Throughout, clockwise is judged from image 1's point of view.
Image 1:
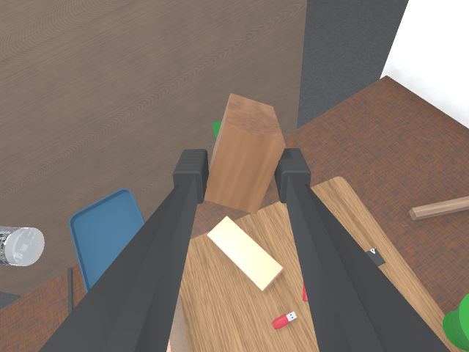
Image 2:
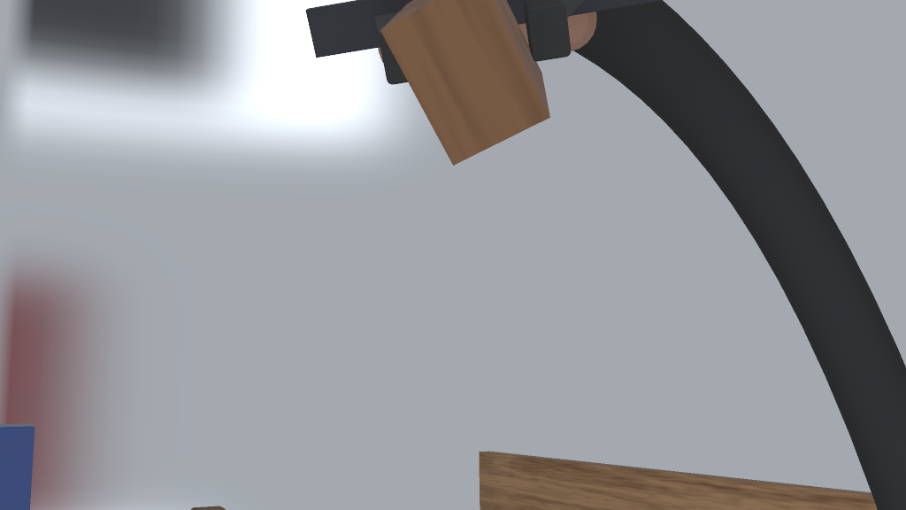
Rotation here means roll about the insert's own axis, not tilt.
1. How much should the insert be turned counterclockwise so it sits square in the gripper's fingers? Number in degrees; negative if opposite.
18
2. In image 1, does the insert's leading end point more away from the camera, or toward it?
Away
